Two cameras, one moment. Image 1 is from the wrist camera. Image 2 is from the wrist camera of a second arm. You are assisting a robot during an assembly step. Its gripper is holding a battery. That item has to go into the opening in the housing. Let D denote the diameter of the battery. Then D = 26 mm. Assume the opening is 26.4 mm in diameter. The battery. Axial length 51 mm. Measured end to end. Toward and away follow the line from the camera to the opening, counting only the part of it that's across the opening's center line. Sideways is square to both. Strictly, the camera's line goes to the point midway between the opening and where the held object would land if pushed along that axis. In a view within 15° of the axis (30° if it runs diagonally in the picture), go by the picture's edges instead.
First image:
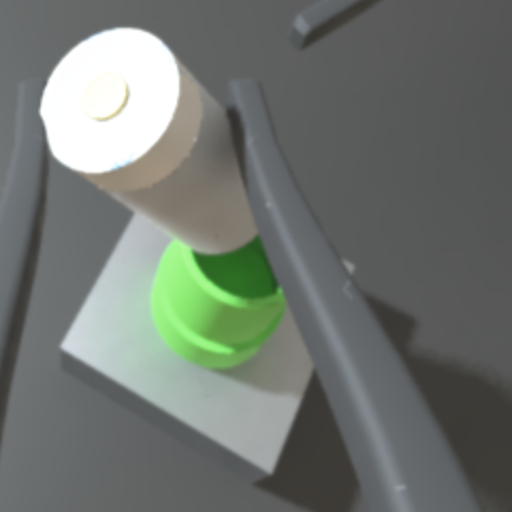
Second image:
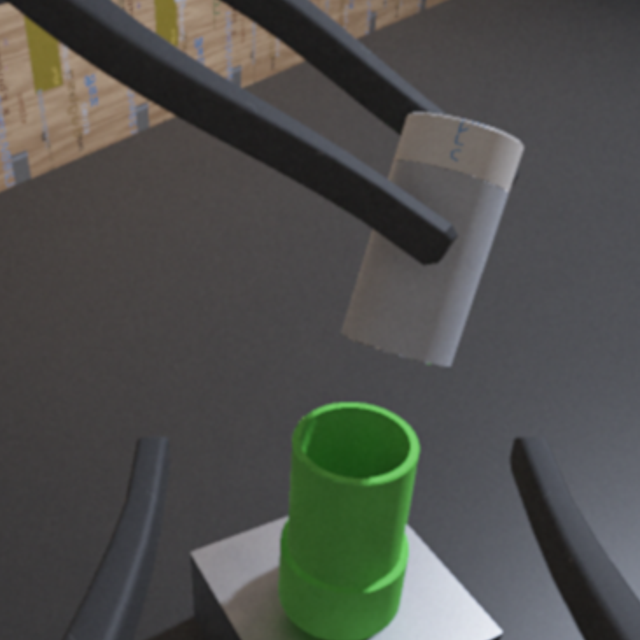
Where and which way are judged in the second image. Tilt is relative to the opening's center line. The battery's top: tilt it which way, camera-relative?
Toward the camera.
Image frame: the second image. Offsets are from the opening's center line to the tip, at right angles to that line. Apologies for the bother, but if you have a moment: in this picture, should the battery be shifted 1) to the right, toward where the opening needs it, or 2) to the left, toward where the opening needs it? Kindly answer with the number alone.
2
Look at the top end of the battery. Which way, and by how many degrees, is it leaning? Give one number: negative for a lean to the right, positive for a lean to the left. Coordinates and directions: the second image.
-11°
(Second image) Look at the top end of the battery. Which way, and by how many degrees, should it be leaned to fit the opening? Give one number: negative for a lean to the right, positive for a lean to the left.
+11°
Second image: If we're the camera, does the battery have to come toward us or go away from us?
toward us
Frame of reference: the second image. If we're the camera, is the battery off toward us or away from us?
away from us
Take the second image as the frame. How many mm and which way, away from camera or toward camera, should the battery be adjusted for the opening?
7.8 mm toward the camera.
